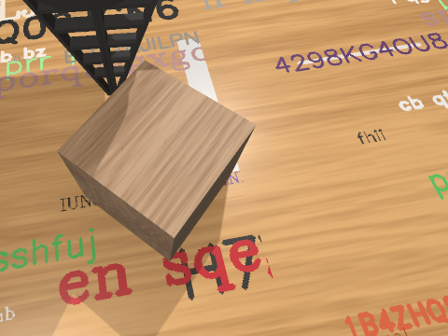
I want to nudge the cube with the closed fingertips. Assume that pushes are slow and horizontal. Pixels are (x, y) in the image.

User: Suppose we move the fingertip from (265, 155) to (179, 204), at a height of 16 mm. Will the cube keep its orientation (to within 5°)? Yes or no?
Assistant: No
